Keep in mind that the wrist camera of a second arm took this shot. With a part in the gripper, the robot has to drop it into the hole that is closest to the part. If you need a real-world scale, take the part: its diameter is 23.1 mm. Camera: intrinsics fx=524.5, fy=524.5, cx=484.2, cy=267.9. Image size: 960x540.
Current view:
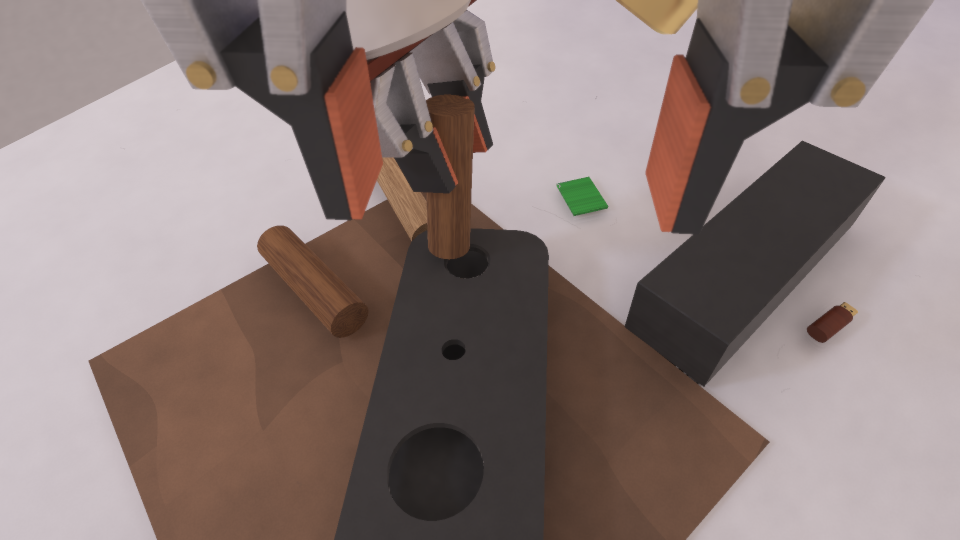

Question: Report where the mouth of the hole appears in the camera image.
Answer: (467, 260)
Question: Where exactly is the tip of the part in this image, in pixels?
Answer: (448, 245)
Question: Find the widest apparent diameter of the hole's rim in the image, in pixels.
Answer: 42 px
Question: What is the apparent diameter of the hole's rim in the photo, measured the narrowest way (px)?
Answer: 32 px
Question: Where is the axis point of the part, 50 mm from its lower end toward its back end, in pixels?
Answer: (448, 166)
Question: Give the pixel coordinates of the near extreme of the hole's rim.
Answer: (469, 276)
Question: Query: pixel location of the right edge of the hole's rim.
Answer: (488, 258)
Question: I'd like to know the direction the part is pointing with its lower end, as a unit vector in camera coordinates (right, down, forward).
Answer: [-0.05, 0.75, 0.66]
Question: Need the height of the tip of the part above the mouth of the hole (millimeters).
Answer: 4.3 mm
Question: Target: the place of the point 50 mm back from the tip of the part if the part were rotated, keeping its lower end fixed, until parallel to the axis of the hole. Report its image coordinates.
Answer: (439, 174)
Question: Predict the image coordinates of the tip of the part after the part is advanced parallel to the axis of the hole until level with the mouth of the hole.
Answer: (449, 251)
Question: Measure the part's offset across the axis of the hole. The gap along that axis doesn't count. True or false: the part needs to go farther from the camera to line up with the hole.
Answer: False
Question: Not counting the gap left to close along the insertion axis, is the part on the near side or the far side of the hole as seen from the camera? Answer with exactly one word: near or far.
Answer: far
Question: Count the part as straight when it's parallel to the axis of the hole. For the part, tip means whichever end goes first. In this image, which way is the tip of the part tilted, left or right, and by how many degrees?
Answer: Left, 5 degrees
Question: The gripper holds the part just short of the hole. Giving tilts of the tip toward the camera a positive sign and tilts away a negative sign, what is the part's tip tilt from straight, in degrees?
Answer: +7°
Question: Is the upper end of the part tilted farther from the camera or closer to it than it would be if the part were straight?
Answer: farther
